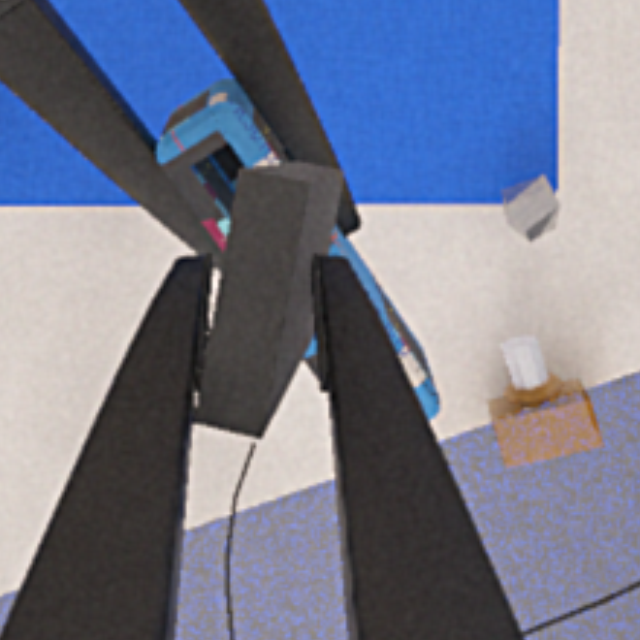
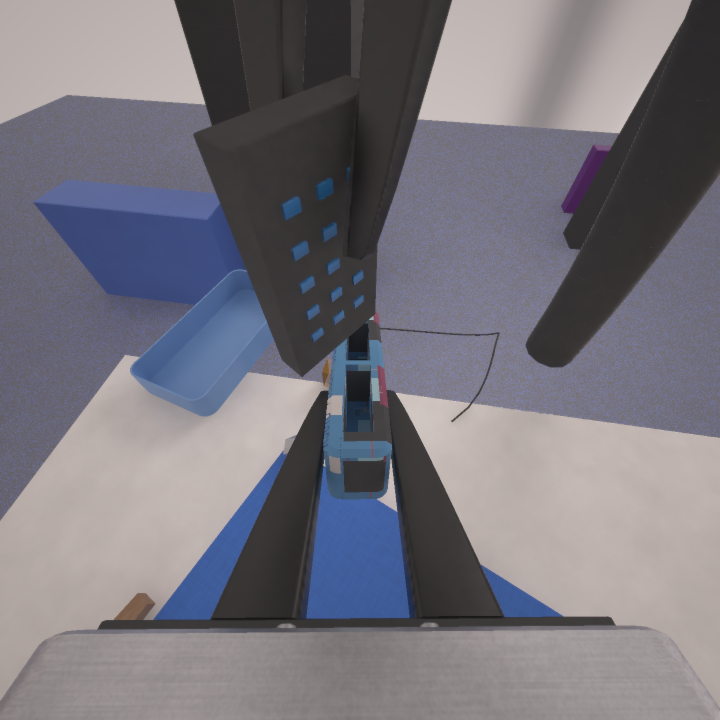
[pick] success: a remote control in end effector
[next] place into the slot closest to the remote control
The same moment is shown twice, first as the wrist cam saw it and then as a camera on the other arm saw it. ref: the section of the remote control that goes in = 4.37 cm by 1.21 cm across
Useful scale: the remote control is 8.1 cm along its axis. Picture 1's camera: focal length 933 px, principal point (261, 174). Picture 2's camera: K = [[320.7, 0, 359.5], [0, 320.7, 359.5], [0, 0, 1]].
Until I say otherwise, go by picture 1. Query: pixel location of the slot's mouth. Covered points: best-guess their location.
(254, 217)
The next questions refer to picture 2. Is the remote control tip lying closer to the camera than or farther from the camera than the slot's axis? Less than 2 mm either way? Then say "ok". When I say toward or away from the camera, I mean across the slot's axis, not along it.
Farther
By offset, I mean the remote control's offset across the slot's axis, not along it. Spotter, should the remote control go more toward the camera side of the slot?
Yes
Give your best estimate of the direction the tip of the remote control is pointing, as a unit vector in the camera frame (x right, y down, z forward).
[0.02, 0.56, 0.83]
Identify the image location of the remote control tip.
(330, 336)
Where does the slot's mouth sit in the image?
(358, 394)
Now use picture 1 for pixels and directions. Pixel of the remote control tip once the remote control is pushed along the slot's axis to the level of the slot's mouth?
(300, 212)
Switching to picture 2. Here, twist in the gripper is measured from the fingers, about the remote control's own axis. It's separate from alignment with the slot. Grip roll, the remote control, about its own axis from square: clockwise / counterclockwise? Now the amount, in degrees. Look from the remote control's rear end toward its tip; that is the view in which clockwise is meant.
10.6° clockwise
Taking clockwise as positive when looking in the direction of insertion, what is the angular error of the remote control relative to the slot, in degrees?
42.8°
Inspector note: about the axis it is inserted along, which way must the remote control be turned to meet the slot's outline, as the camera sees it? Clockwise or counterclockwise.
counterclockwise
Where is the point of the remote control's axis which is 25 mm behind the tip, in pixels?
(324, 293)
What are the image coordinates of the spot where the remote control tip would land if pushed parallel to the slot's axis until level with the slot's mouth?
(333, 386)
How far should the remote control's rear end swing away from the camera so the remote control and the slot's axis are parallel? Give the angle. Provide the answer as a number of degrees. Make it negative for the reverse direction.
+18.5
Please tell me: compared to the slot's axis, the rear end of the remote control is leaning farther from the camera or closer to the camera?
Closer
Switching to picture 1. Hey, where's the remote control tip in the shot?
(305, 251)
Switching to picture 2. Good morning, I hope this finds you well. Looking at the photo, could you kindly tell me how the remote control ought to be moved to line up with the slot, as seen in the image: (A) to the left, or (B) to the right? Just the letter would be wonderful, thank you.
B
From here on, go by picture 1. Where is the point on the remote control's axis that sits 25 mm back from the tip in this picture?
(292, 263)
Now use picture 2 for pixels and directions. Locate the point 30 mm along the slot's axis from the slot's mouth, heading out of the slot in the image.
(358, 340)
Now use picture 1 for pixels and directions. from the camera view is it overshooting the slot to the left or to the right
to the right
